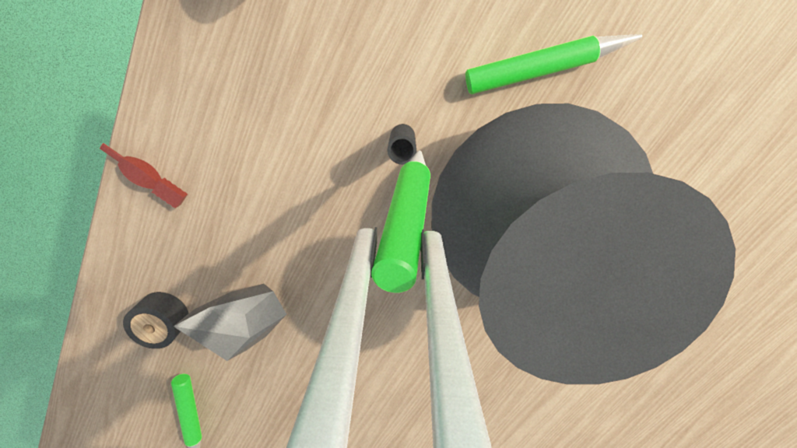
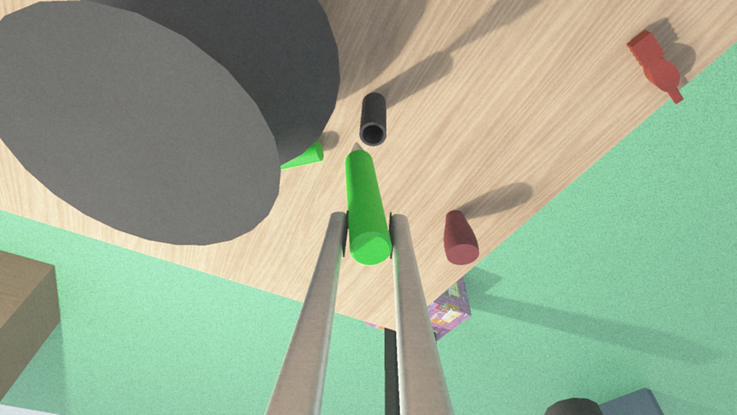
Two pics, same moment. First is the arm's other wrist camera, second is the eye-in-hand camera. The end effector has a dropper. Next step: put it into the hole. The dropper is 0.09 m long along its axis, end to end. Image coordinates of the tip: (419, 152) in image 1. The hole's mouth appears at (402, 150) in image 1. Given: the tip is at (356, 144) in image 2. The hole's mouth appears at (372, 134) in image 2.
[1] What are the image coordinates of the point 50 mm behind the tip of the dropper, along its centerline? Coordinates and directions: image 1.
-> (408, 206)
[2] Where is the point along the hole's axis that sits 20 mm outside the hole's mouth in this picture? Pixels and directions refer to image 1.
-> (401, 160)
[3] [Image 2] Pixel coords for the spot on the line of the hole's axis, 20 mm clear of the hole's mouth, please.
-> (372, 155)
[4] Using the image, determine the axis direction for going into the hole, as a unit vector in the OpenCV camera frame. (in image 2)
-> [0.03, -0.67, 0.74]
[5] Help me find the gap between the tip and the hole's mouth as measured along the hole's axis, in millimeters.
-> 8.5 mm
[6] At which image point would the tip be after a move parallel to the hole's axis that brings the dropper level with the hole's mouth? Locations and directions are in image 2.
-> (357, 135)
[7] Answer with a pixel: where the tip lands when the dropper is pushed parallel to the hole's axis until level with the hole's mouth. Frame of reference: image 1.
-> (418, 148)
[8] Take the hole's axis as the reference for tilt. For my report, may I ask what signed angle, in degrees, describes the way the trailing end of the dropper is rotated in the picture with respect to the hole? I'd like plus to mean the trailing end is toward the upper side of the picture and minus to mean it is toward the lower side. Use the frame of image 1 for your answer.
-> -11°
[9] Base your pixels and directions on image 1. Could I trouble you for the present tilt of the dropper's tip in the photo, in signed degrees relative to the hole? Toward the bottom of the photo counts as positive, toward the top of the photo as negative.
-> -11°
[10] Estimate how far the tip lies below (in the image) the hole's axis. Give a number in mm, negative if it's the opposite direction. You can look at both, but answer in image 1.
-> -0.7
